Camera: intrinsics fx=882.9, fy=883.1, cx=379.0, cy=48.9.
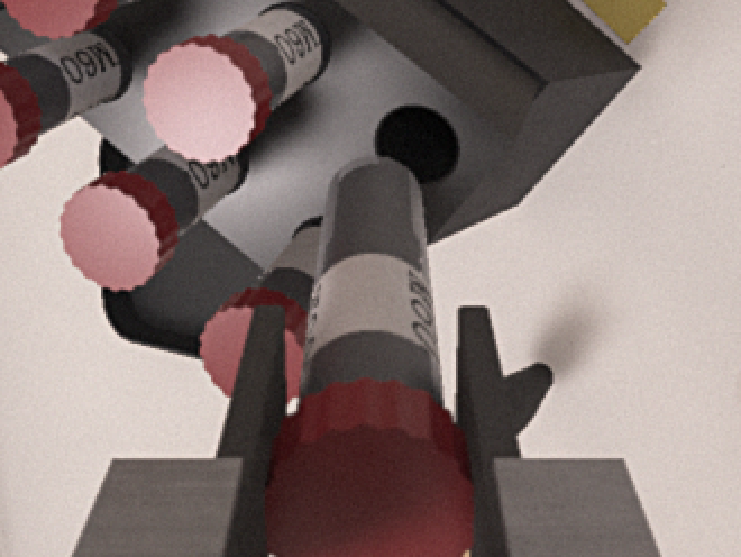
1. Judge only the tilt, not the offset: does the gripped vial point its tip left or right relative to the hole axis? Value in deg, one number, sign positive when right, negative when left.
-17

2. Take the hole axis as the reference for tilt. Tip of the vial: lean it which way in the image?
Right

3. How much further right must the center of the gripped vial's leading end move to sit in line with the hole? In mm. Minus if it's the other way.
+0.1

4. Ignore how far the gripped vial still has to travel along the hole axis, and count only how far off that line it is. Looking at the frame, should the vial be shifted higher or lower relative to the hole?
Lower

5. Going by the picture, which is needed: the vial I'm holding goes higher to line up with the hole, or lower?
lower

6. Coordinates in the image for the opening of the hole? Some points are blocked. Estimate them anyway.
(416, 146)

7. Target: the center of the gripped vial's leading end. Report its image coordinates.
(373, 199)

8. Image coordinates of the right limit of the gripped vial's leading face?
(416, 199)

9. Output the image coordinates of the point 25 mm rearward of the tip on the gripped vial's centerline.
(373, 248)

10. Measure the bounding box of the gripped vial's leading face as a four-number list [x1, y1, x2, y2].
[331, 159, 416, 238]

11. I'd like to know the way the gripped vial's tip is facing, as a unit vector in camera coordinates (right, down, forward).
[0.00, -0.25, 0.97]

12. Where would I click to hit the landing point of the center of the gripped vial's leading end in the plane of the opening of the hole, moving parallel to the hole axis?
(416, 140)

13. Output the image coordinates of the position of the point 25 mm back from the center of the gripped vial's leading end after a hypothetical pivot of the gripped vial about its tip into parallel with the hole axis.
(339, 246)

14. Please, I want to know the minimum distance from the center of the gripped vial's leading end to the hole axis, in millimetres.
1.8
